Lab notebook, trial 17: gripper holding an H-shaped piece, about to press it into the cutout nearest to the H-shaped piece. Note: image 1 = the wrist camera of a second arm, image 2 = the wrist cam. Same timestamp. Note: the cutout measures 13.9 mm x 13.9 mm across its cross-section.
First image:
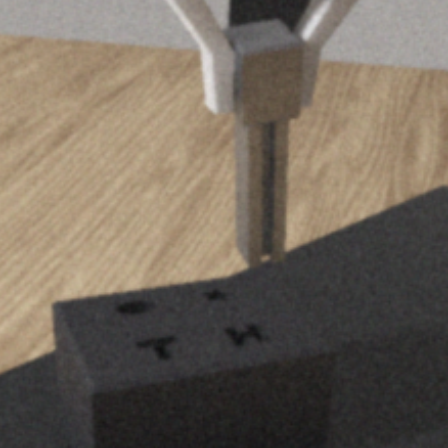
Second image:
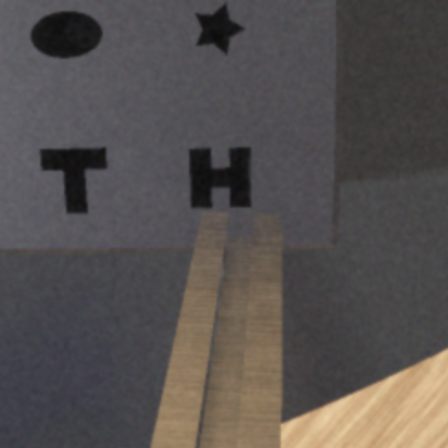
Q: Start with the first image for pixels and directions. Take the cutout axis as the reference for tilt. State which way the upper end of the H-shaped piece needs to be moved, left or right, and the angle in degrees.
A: Right, 2 degrees
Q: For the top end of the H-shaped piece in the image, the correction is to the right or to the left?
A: right
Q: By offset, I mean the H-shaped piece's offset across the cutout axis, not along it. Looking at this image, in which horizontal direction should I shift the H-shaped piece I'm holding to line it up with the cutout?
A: To the left.
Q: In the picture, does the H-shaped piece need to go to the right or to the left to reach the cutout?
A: It needs to go to the left.
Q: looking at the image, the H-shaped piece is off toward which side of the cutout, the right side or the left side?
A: the right side
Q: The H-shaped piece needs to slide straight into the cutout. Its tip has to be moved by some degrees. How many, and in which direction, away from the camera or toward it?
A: 12 degrees, toward the camera.
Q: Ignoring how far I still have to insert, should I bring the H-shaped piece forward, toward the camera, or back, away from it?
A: I should bring it back.
